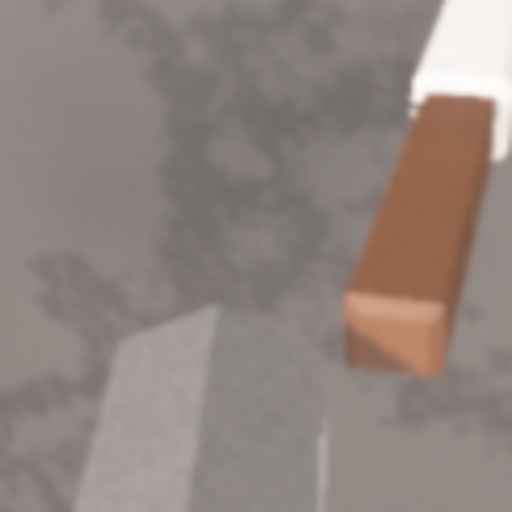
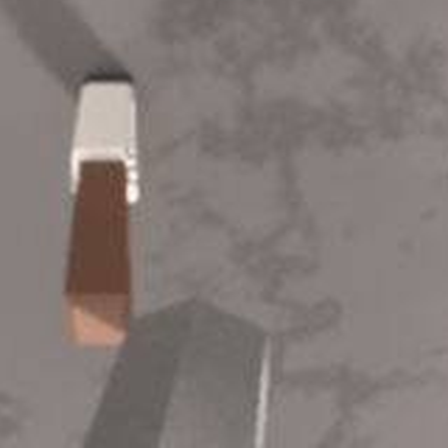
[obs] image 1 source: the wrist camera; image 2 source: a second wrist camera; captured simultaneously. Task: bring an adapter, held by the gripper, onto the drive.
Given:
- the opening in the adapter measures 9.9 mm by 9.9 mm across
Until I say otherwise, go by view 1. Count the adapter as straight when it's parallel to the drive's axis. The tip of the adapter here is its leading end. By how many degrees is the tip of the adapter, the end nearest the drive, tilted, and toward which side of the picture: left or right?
13° to the left
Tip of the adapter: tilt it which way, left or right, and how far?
13° to the right
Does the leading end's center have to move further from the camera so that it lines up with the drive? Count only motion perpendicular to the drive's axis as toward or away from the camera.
no
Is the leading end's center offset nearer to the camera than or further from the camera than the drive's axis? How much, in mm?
5.0 mm further
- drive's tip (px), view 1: (390, 345)
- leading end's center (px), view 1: (223, 386)
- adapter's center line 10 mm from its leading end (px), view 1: (214, 459)
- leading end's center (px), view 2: (199, 353)
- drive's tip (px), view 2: (98, 325)
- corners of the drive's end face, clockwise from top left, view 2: (68, 304), (124, 304), (128, 345), (74, 345)
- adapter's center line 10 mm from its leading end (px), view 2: (189, 400)
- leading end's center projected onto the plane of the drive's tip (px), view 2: (193, 317)
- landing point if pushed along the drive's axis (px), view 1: (250, 333)
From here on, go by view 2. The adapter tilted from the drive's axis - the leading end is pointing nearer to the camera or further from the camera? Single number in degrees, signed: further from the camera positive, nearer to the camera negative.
0
